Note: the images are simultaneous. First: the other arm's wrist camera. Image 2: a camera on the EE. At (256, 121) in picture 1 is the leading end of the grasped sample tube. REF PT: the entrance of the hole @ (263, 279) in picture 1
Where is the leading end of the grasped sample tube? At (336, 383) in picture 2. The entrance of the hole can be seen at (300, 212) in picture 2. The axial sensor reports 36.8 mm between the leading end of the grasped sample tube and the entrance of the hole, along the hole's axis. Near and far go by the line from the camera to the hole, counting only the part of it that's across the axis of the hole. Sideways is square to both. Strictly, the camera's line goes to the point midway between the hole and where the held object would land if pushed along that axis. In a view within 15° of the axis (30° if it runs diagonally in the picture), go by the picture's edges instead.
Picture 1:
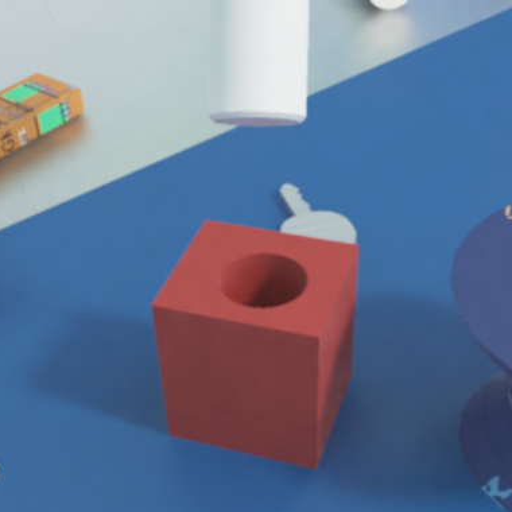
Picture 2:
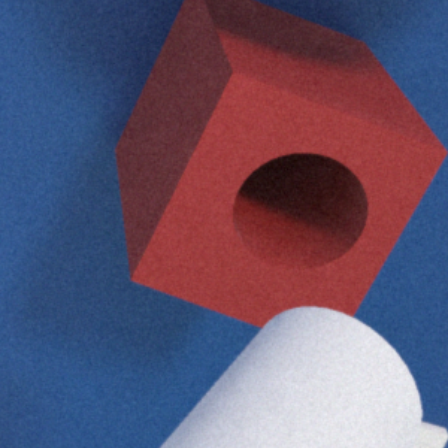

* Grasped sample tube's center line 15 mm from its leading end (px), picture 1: (258, 44)
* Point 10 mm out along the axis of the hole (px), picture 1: (262, 243)
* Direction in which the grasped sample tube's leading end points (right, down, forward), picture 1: [-0.01, 0.98, 0.18]
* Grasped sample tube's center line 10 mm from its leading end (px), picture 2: (305, 429)
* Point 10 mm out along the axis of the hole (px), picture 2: (316, 250)
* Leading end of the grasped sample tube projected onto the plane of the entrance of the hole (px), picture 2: (271, 213)
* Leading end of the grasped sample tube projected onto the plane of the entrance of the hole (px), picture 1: (261, 268)
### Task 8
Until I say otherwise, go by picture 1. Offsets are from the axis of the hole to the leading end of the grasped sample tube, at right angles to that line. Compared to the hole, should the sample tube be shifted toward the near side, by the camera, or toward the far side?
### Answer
Toward the near side, 4.2 mm.
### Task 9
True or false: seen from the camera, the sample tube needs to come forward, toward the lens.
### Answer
True
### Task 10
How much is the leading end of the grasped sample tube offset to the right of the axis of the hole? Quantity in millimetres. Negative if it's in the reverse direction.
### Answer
-0.4
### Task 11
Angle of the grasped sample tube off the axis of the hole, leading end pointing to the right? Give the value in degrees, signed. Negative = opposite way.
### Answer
-3
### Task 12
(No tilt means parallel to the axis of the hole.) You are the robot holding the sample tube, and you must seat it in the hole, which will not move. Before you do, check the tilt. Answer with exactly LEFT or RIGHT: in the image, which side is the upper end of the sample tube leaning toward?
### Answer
RIGHT
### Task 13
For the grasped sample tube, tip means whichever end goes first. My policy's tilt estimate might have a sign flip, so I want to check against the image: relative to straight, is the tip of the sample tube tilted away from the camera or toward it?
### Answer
The tip is tilted toward the camera.
